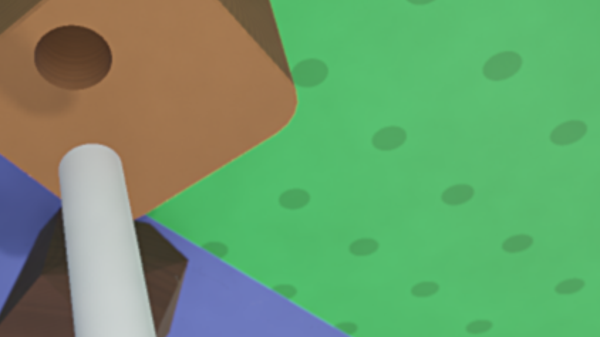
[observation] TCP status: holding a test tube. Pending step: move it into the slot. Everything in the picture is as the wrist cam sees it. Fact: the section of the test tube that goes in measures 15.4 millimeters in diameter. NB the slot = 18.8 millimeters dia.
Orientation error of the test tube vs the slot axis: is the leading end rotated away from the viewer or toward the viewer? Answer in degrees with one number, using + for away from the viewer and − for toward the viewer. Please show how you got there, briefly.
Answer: If it were straight, the test tube would be seen about 43° from end-on
It's seen about 39° from end-on
Its back end leans 43 - 39 = 4° toward the viewer, so its leading end points away from the viewer
Answer: 4
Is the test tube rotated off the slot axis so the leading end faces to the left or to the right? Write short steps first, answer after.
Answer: Leading end at x=89, y=166
50 mm back along its center line: x=113, y=325
If it were straight, that would be at x=86, y=336
The difference has a component of 26.0 px to the right
At about 5.02 px/mm, that's 26.0 / 5.02 = 5.2 mm
Its back end leans asin(5.2 / 50) = 6° that way, so its leading end points to the left
Answer: left
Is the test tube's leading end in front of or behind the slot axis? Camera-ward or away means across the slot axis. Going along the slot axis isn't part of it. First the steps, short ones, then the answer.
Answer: Leading end at x=89, y=166, slot at x=73, y=58
Gap along the axis ≈ 14.3 mm
Pushed straight in, it lands at x=90, y=129
Its miss has a component of 69.5 px away from the viewer
Scale that way ≈ 3.2 px/mm
Offset = 69.5 / 3.2 = 21.7 mm
Answer: behind
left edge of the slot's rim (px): x=33, y=57
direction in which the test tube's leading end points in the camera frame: [-0.14, -0.65, 0.75]
